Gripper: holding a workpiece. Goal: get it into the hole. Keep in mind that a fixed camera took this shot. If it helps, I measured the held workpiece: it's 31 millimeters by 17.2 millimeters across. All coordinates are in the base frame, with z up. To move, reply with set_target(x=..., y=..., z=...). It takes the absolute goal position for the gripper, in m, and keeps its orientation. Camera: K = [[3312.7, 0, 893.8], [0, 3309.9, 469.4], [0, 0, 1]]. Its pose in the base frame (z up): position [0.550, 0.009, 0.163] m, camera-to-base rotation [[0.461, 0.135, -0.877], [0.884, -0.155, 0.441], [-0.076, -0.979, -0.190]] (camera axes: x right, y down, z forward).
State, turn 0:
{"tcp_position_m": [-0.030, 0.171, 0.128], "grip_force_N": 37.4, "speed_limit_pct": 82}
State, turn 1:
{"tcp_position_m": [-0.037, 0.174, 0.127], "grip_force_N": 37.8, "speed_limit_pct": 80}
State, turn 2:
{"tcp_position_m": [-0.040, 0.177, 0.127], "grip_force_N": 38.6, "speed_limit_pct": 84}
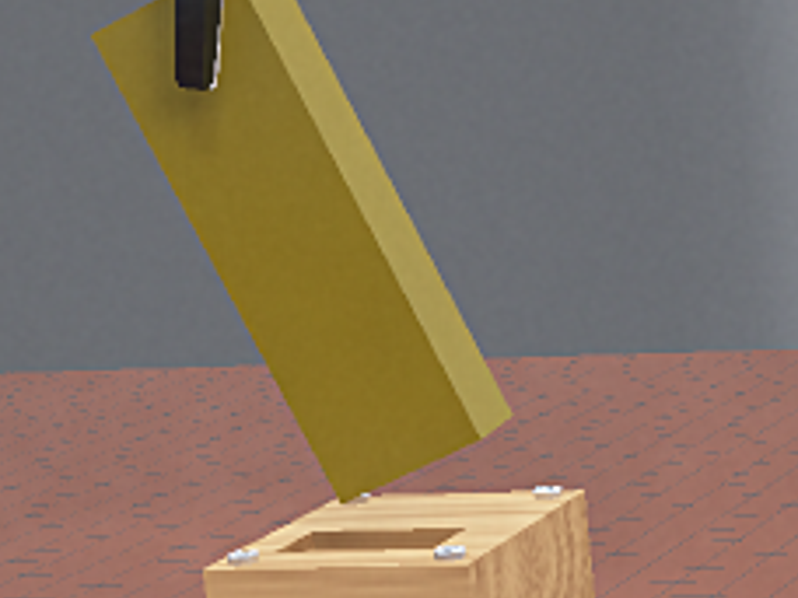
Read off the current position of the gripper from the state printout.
[-0.040, 0.177, 0.127]

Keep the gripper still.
set_target(x=-0.040, y=0.177, z=0.127)

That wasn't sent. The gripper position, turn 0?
[-0.030, 0.171, 0.128]
